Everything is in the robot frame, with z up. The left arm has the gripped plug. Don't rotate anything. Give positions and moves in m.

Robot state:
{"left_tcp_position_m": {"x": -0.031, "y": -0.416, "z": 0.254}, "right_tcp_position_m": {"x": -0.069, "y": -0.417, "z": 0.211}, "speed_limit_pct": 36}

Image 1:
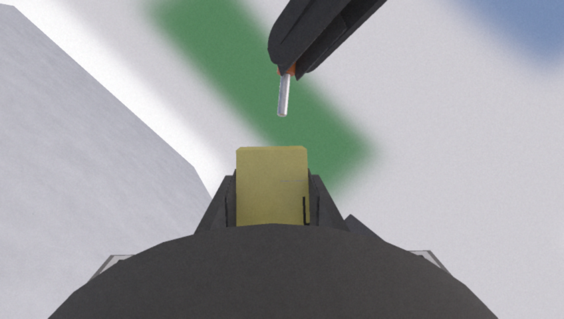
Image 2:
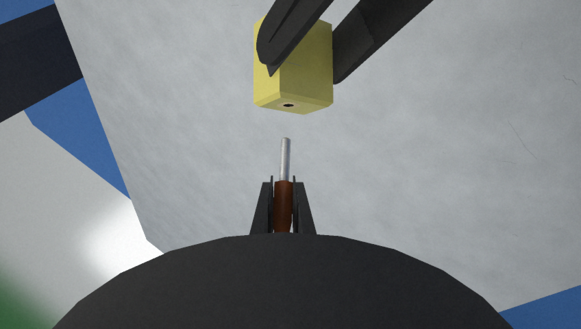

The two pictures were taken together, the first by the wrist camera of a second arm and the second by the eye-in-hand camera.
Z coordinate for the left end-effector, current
0.254
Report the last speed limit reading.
36%
